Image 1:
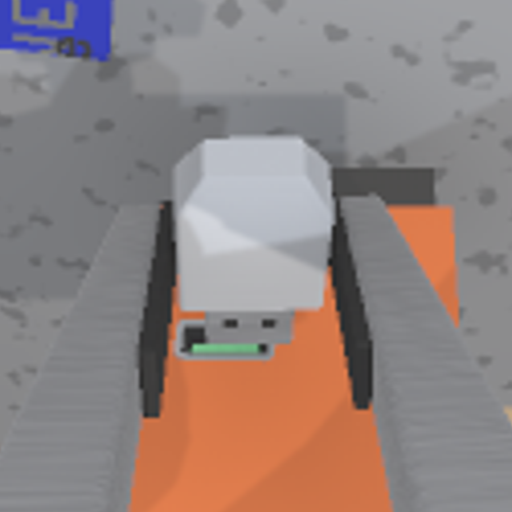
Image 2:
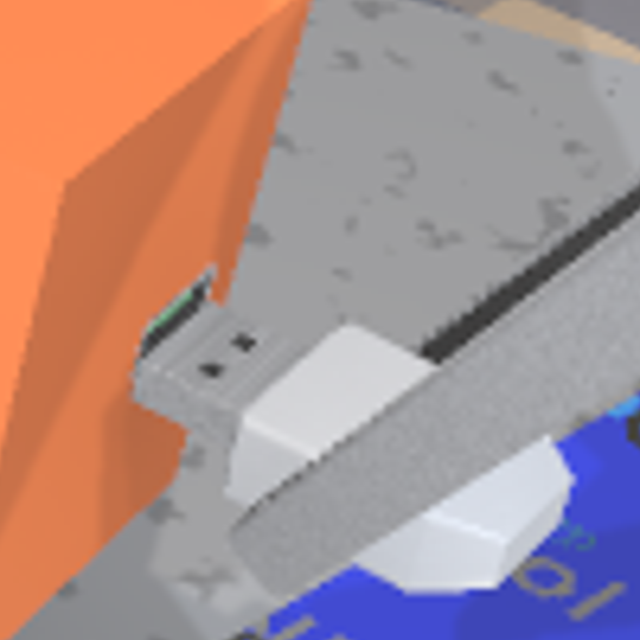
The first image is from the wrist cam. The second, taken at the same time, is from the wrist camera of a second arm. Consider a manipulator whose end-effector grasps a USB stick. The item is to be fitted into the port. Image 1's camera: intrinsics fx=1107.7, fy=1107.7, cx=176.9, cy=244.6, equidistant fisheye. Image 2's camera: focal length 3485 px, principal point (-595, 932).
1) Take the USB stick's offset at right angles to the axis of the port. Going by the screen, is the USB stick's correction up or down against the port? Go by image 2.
The correction is up on the screen.
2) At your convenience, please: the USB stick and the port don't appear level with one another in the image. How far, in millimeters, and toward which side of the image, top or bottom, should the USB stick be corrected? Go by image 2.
Toward the top, 2.3 mm
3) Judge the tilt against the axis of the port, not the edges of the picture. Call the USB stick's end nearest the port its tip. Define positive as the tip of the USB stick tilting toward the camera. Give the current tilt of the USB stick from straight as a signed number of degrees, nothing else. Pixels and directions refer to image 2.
-4
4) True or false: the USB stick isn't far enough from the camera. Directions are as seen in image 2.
True
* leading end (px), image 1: (248, 331)
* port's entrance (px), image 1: (225, 339)
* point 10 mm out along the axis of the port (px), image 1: (219, 300)
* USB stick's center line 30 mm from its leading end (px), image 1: (252, 196)
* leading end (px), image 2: (169, 349)
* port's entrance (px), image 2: (173, 322)
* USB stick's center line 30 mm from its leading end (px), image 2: (459, 496)
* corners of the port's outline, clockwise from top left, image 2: (147, 329), (211, 272), (198, 316), (135, 373)
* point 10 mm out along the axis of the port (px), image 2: (270, 366)
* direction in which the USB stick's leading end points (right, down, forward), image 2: [-0.75, -0.50, 0.43]
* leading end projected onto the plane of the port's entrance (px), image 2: (155, 342)
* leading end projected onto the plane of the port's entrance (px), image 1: (248, 337)
